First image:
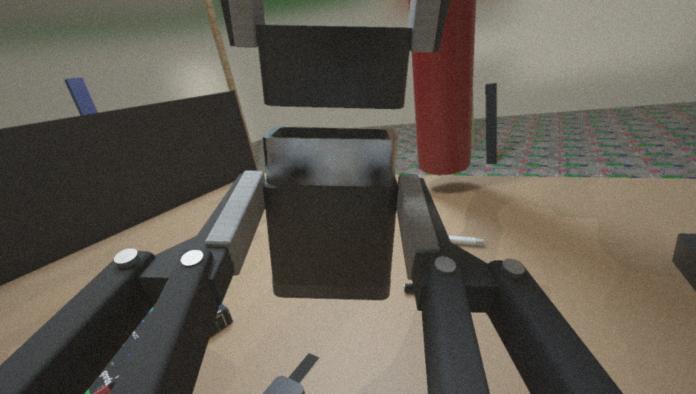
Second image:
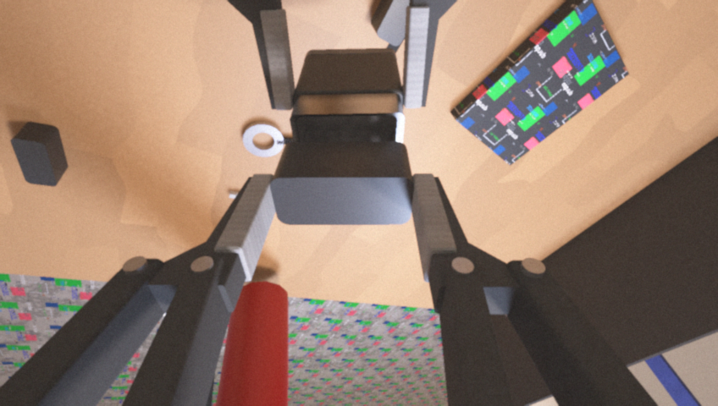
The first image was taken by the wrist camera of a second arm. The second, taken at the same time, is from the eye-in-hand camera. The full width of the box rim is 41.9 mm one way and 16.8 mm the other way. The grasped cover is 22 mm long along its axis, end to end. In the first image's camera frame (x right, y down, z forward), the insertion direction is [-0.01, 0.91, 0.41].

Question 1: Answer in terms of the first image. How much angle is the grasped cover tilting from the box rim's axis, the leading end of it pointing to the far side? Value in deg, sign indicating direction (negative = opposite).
+5
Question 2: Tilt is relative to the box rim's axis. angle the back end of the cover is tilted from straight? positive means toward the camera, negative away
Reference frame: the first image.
+5°
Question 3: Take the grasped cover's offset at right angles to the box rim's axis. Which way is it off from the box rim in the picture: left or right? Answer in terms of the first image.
Right
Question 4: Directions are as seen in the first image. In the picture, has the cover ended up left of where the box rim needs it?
No
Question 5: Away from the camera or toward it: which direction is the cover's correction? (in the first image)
Toward the camera.
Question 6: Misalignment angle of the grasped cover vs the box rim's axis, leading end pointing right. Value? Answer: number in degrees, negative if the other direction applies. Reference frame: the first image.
0
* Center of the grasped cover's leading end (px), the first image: [335, 101]
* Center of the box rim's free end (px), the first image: [331, 132]
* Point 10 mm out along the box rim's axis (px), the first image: [331, 101]
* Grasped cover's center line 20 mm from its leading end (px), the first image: [335, 34]
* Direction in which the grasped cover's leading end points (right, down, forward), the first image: [-0.02, 0.88, 0.48]
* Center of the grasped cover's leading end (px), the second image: [345, 164]
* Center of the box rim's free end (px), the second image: [347, 133]
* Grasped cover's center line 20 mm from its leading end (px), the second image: [343, 198]
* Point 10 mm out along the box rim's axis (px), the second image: [346, 149]
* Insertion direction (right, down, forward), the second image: [0.01, -0.70, 0.72]
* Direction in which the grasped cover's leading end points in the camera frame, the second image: [0.01, -0.64, 0.77]
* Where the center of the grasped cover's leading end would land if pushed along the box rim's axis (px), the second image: [346, 150]
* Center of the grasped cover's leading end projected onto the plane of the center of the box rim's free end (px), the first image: [335, 128]
